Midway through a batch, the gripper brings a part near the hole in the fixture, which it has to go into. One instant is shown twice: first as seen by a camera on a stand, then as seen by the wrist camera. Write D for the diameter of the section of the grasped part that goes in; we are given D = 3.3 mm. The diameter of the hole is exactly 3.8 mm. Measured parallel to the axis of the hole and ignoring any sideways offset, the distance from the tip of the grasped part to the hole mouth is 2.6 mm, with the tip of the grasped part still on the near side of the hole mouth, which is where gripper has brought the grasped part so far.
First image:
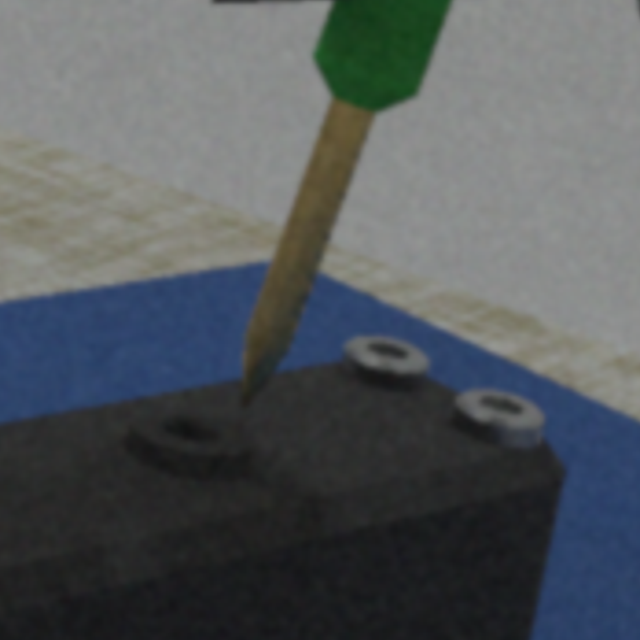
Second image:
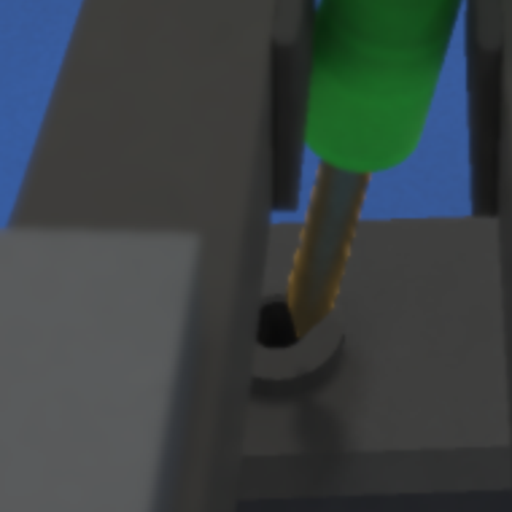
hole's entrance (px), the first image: (192, 429)
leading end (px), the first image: (243, 407)
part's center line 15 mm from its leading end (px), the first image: (316, 207)
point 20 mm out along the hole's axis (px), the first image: (242, 156)
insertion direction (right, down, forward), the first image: [-0.15, 0.96, 0.23]
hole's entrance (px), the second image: (277, 322)
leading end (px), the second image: (300, 335)
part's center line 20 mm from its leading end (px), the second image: (346, 163)
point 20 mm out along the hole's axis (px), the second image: (270, 132)
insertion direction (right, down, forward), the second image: [0.01, 0.76, 0.65]
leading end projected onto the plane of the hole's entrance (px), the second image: (301, 357)
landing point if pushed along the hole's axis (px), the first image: (236, 442)
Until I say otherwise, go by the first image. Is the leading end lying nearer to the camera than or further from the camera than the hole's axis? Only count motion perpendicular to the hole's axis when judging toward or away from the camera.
nearer
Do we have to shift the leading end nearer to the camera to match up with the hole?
no
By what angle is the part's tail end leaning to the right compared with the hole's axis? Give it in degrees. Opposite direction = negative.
9
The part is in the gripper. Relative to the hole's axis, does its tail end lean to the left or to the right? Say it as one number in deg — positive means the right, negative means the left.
9
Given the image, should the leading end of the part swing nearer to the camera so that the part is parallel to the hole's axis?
no
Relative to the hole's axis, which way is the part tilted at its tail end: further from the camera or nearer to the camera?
further
